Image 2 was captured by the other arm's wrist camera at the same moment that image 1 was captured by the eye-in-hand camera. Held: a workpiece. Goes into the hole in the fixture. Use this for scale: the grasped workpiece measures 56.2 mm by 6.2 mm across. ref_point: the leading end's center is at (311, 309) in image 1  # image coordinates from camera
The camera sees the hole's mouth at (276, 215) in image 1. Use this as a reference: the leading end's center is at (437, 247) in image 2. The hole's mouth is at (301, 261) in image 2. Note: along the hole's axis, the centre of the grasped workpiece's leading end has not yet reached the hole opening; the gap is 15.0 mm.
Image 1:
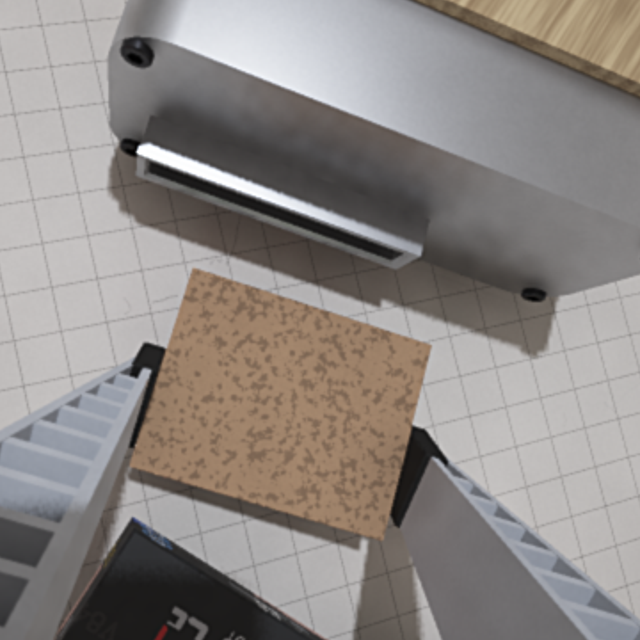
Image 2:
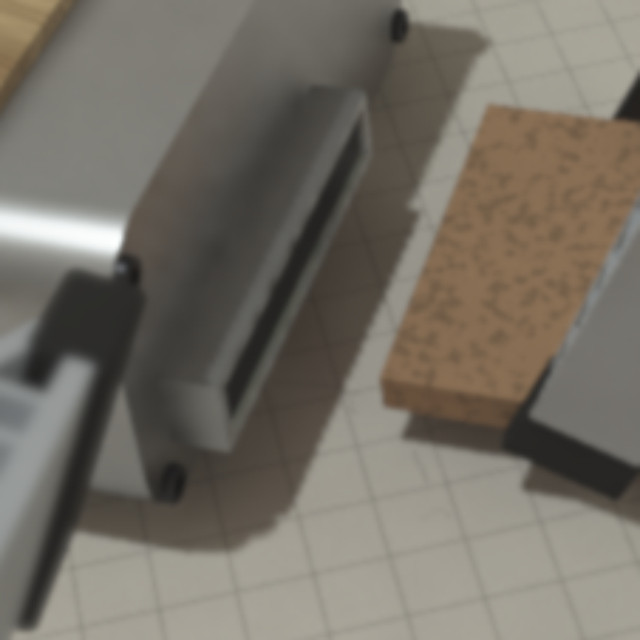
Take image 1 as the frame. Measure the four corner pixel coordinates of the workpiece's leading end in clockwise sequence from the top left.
(192, 266), (432, 344), (421, 348), (191, 273)

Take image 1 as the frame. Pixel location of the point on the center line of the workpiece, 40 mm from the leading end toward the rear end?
(261, 482)

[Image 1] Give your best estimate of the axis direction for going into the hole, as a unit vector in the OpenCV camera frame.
[0.28, -0.95, 0.15]

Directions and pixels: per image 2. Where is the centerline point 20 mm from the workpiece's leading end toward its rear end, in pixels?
(572, 267)

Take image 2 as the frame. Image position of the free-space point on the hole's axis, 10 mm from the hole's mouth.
(369, 272)

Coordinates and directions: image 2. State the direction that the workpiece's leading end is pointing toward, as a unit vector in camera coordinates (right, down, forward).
[-0.95, -0.15, 0.26]

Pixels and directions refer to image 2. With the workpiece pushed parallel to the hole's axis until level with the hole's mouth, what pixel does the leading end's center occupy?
(339, 233)

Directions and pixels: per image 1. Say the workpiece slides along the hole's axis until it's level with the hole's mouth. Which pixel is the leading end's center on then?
(328, 248)

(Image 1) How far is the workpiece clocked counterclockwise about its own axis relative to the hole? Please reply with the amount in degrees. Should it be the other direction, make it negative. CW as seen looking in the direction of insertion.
3

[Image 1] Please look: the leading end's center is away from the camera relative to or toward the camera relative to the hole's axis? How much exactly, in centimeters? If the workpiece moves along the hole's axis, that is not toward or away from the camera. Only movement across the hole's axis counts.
Away, 1.03 cm

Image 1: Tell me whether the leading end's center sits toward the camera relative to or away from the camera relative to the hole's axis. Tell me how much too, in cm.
Away, 1.03 cm

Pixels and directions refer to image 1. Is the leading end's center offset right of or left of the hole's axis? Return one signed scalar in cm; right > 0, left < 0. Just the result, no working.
1.30

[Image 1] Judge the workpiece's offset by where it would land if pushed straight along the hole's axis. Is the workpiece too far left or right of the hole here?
right
